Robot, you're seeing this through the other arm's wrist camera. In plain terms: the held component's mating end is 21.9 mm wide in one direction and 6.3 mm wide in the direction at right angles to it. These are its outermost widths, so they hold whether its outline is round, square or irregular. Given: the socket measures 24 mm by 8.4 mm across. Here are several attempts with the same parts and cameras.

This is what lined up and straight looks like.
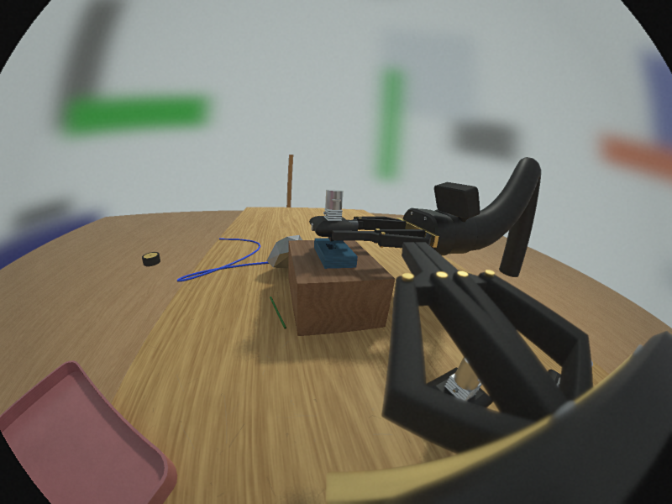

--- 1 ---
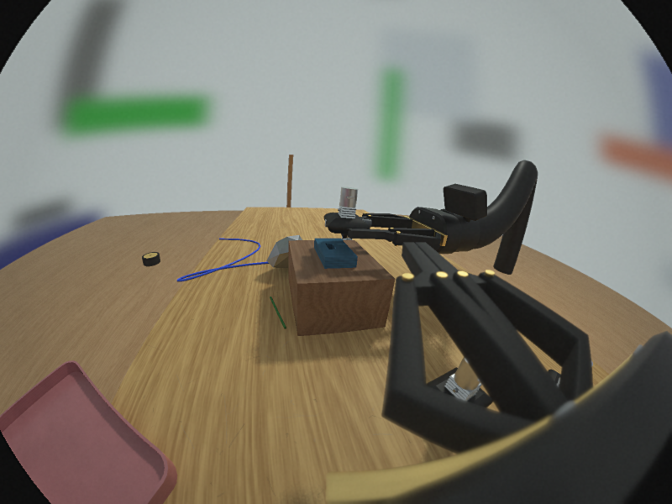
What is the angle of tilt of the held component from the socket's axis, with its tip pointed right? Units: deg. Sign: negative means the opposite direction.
-2
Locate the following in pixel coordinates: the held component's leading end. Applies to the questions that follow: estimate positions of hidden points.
[343, 236]
